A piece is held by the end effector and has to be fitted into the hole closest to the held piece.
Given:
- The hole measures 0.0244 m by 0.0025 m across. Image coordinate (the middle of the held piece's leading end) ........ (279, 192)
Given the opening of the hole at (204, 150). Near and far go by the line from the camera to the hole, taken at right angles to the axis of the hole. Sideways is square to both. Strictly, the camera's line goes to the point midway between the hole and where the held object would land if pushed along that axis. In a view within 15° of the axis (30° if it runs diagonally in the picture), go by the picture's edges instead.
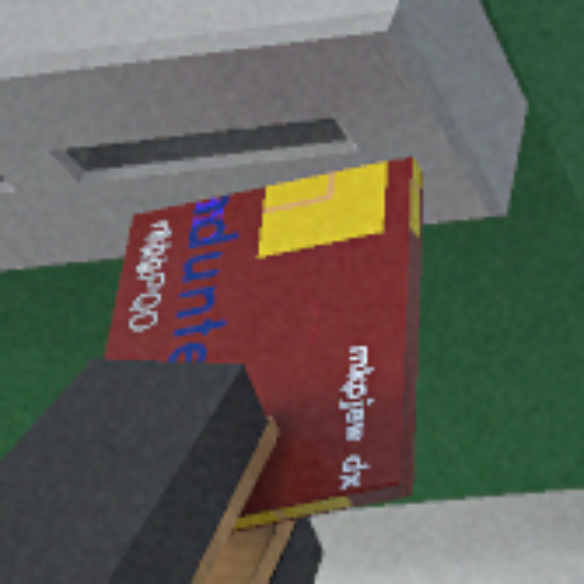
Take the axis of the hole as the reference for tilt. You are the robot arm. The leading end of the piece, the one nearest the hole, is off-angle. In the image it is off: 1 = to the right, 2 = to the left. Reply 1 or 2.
2
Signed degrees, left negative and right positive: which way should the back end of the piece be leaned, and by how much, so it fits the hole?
-8°
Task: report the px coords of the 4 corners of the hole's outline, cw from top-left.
(61, 155), (332, 123), (347, 146), (81, 177)
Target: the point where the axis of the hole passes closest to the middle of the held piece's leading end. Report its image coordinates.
(189, 188)
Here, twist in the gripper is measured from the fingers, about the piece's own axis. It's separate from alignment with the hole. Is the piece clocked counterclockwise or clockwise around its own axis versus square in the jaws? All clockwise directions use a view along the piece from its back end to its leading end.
Counterclockwise
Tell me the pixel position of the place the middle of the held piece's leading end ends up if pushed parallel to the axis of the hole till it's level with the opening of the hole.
(292, 154)
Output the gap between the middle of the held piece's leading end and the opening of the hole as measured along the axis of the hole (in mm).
4.5 mm
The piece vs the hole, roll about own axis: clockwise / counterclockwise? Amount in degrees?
0°
